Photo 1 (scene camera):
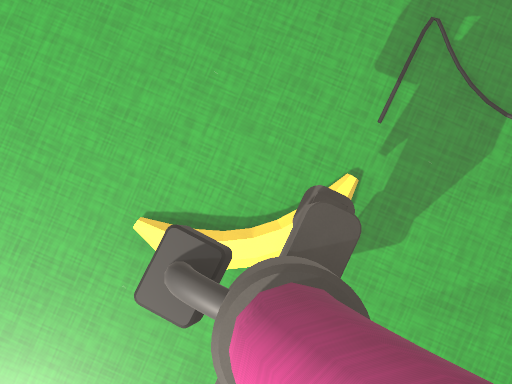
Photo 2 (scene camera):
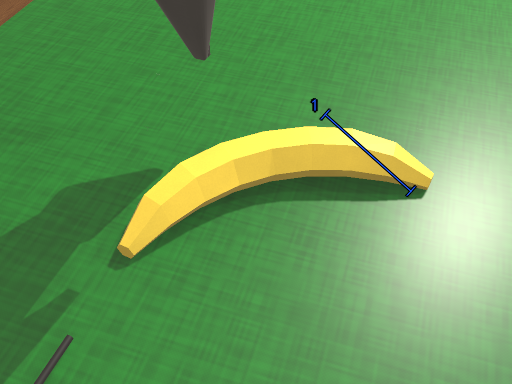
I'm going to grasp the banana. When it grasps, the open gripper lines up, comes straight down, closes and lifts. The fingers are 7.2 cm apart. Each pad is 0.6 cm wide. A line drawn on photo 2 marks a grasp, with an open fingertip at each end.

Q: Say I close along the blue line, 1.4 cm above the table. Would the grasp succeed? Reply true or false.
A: false

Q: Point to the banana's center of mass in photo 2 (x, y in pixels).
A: (271, 168)
